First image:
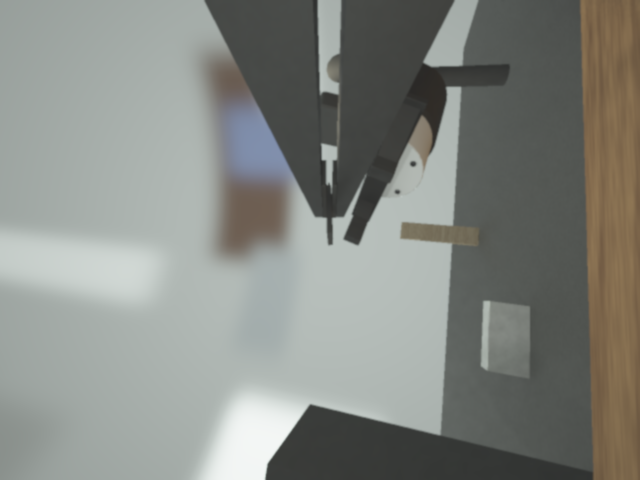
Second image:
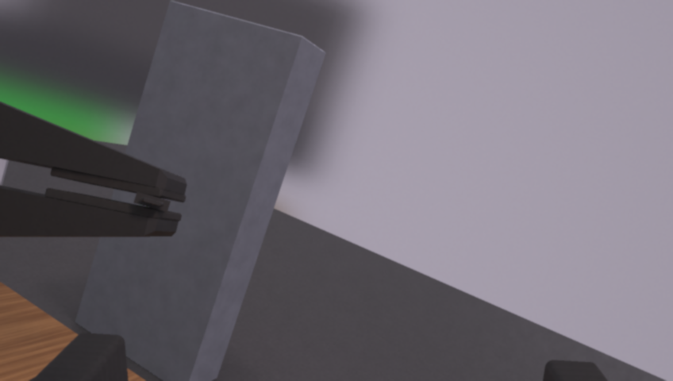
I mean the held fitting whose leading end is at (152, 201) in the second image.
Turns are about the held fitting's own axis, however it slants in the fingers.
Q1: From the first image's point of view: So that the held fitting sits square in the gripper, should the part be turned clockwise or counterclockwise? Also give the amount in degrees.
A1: Clockwise, 4°

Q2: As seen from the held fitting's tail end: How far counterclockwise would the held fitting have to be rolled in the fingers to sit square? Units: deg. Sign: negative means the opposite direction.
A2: -4
